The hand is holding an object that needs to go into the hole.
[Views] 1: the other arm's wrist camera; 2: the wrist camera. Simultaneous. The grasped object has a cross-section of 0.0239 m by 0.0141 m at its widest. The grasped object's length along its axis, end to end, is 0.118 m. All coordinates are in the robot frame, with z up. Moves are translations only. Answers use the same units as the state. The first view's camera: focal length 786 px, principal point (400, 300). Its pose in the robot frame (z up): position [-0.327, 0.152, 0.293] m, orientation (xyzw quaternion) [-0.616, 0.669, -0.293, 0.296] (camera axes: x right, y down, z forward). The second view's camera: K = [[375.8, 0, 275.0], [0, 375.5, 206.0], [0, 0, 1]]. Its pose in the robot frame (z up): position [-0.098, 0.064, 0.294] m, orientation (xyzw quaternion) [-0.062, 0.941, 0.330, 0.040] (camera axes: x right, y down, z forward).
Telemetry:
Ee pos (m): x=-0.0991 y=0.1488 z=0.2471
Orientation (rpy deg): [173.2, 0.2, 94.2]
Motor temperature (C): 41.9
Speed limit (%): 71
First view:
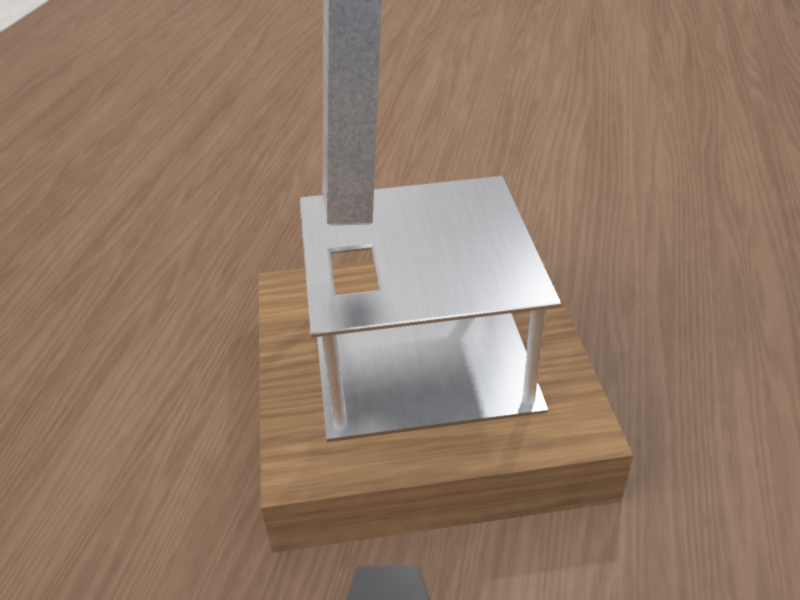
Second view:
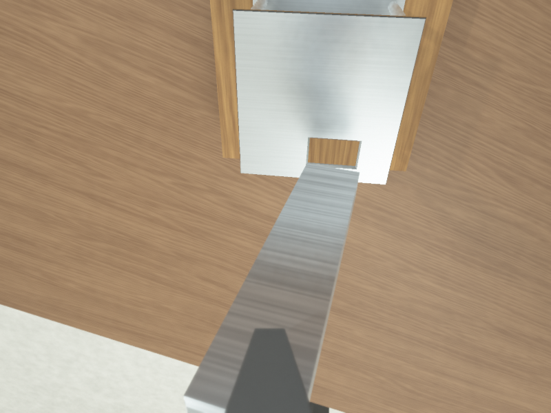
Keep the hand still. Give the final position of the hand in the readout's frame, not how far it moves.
x=-0.0991 y=0.1488 z=0.2471
